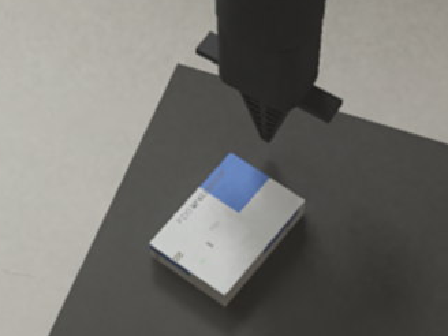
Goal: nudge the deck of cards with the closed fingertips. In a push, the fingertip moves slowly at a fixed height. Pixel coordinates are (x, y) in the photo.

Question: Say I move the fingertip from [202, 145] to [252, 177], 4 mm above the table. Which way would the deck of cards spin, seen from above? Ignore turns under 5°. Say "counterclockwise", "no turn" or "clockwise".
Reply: clockwise
